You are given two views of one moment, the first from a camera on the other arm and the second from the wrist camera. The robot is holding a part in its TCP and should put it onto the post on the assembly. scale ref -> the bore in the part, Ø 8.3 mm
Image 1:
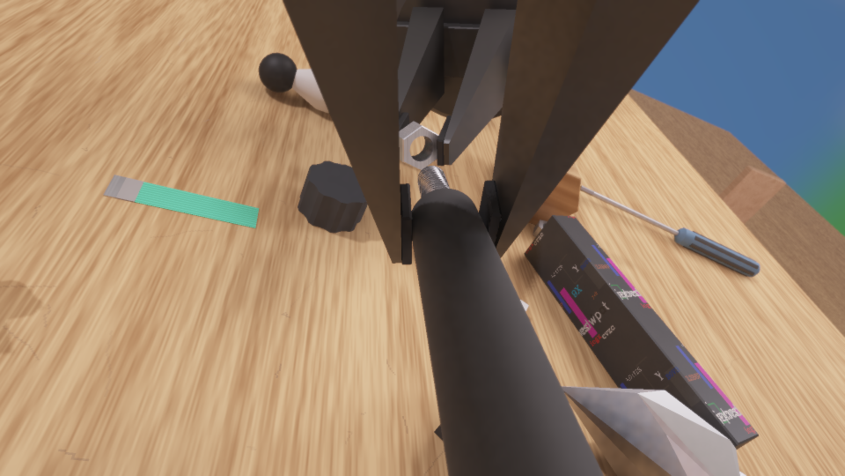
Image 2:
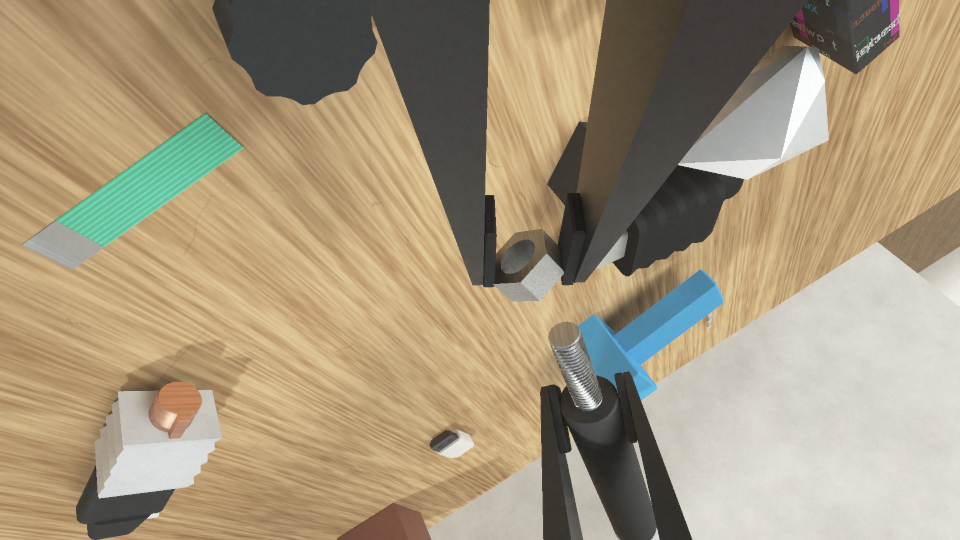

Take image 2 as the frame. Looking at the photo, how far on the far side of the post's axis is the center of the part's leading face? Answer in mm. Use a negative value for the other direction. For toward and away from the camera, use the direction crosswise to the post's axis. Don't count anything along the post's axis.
-1.9
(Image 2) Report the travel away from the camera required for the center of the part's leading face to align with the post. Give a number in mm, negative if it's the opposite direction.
1.9
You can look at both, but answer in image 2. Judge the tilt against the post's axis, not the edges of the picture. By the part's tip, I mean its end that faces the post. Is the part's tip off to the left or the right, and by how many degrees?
The right, 19°
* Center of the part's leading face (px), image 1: (421, 148)
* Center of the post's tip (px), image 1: (431, 178)
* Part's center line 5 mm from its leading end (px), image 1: (415, 144)
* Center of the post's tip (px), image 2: (563, 334)
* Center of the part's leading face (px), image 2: (536, 275)
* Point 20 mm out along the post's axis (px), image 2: (542, 276)
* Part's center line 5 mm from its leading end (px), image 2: (522, 261)
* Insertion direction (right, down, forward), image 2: [0.32, 0.68, 0.66]
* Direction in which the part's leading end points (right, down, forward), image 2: [0.62, 0.56, 0.55]
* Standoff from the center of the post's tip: 22.7 mm
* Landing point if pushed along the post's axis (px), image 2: (562, 341)
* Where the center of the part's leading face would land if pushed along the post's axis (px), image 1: (428, 171)
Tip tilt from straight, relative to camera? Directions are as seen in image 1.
6° away from the camera.
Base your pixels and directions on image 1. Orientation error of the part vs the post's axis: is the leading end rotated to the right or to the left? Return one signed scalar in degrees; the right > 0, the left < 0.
18
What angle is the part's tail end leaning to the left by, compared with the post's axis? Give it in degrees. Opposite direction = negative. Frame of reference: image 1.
18
